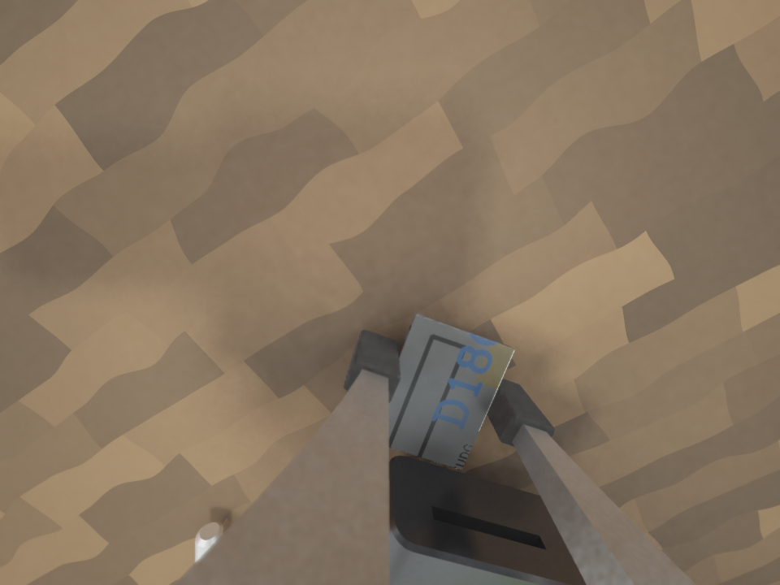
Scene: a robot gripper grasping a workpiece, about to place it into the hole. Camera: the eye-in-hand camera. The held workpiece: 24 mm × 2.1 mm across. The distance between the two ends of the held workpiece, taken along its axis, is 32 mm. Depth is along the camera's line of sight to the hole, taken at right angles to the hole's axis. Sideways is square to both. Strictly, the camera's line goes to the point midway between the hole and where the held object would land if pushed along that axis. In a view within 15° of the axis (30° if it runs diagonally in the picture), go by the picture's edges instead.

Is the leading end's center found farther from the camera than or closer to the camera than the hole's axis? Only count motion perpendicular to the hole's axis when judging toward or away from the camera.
Farther
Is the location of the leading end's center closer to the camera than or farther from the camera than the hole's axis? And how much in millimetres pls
Farther, 2.3 mm
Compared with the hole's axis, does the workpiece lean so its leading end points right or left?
Right
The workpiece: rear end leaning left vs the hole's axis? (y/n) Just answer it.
Yes
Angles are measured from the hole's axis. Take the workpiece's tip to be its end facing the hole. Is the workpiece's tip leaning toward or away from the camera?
It's leaning toward the camera.
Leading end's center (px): [414, 453]
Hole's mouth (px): [489, 527]
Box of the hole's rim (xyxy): [431, 505, 546, 549]
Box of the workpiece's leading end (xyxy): [367, 435, 461, 470]
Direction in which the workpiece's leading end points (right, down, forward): [-0.35, 0.93, 0.12]
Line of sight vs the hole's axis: 49.6°
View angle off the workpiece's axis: 56.9°
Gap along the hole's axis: 0.3 mm
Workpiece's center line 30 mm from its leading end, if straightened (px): [466, 344]
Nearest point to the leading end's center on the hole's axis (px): [489, 526]
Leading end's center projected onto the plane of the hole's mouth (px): [414, 453]
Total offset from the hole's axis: 19.5 mm
